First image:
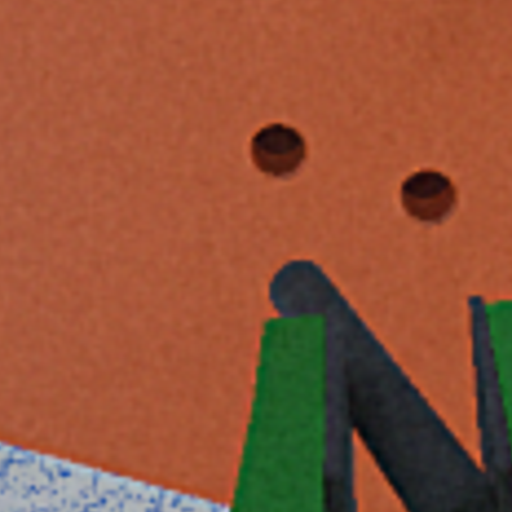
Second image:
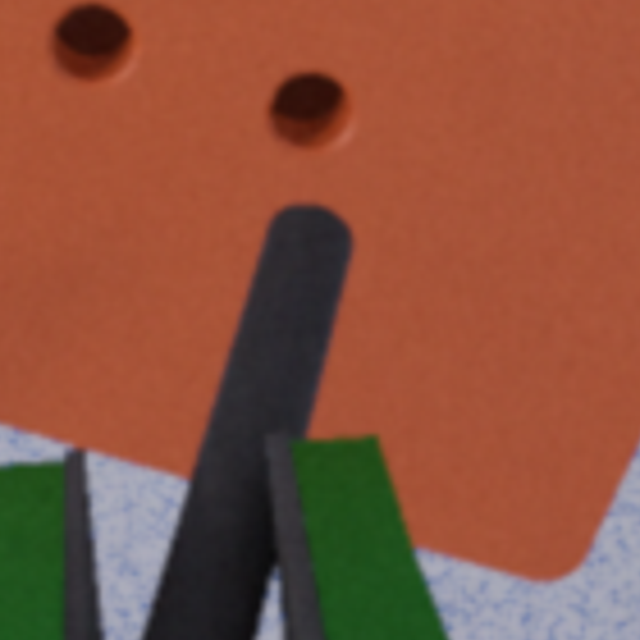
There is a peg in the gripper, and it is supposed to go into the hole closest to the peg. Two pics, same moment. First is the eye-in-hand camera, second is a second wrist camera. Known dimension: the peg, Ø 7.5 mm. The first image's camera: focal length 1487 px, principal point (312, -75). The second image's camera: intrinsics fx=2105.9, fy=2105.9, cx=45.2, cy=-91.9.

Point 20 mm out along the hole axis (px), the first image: (271, 219)

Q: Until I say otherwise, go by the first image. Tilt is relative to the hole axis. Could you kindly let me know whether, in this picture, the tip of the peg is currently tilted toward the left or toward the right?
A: The tip is tilted toward the left.

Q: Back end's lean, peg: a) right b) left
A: a
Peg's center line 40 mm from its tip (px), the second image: (216, 577)

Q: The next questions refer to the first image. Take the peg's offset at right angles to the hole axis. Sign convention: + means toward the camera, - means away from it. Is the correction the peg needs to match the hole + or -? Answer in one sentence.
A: The correction is +.

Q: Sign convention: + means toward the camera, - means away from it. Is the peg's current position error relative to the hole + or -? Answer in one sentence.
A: The error is -.
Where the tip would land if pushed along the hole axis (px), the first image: (301, 168)

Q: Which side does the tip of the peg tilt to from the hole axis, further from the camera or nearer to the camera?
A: Further

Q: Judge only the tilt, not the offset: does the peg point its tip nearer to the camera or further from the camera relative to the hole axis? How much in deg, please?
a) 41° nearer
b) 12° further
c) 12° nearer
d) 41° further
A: b
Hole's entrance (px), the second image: (311, 113)
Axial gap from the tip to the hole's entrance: 32 mm
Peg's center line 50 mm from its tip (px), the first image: (427, 467)
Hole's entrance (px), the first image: (276, 152)
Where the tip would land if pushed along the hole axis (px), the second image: (276, 88)
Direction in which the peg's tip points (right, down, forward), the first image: [-0.25, -0.10, 0.96]
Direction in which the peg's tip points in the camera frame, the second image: [0.27, -0.46, 0.85]
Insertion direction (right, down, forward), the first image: [0.01, -0.29, 0.96]
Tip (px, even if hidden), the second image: (312, 232)
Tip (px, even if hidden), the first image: (296, 286)
